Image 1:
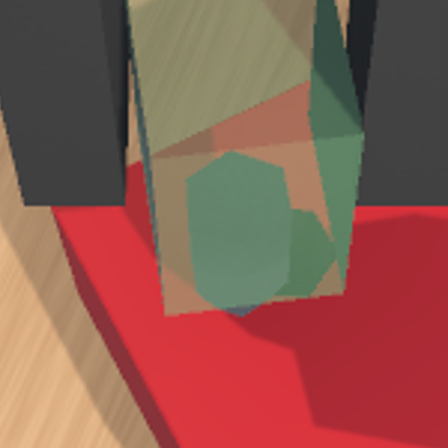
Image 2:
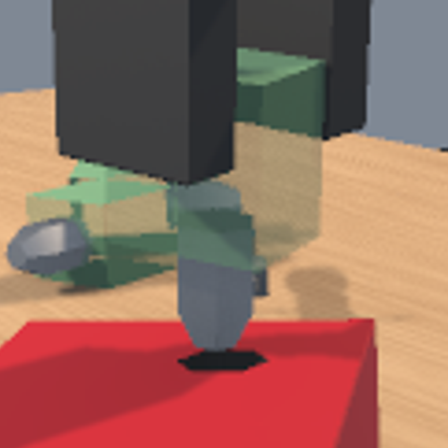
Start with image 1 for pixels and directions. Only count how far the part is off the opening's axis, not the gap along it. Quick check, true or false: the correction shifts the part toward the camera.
False
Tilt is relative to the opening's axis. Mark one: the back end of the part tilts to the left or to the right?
right
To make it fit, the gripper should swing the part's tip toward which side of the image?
Right
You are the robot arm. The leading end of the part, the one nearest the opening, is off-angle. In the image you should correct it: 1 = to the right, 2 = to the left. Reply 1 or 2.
1
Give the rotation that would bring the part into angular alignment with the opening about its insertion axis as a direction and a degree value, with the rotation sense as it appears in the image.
anticlockwise 19 deg
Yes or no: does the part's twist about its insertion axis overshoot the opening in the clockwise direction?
Yes
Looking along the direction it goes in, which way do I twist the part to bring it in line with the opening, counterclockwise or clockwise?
Twist it 19° counterclockwise.
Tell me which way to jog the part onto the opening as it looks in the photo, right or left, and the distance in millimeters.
Right, 6.1 millimeters
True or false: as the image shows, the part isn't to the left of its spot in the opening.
False
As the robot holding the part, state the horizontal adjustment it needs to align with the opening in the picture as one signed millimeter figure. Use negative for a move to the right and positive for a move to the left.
-6.1 mm
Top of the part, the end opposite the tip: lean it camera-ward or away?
Camera-ward
